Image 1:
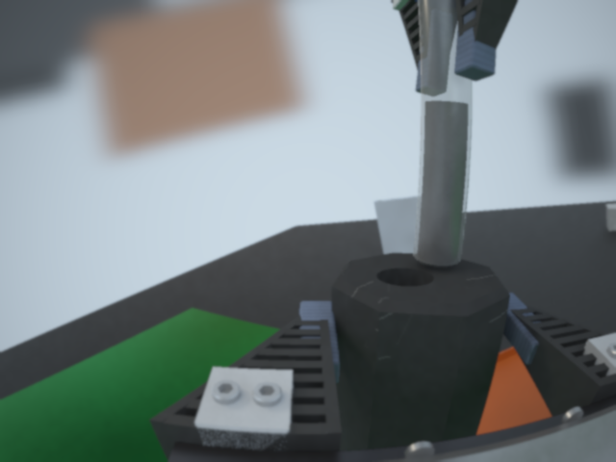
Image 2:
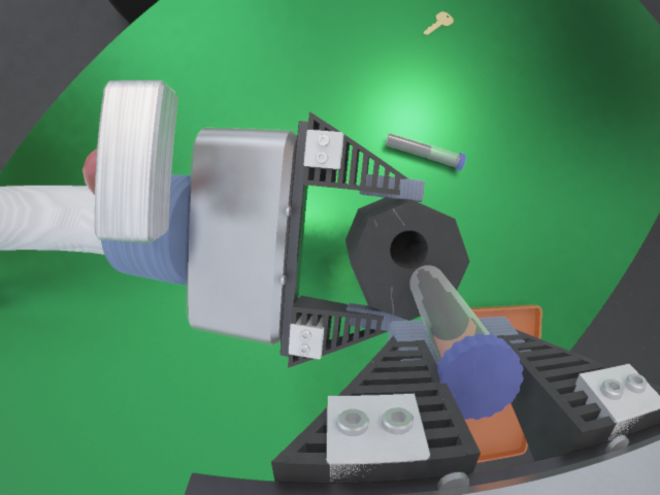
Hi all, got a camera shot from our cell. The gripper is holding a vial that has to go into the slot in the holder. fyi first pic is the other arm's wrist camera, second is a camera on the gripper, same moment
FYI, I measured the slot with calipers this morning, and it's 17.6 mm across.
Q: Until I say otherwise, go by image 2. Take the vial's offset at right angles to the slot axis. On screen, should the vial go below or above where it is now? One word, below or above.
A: above
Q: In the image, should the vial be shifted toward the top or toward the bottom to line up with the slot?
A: Toward the top
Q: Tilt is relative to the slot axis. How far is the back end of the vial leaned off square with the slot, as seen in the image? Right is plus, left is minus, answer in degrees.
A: -6°
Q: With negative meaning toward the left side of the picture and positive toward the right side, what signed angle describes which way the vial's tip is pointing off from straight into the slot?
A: +6°
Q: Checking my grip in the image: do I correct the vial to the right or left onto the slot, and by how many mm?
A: Left, 9 mm
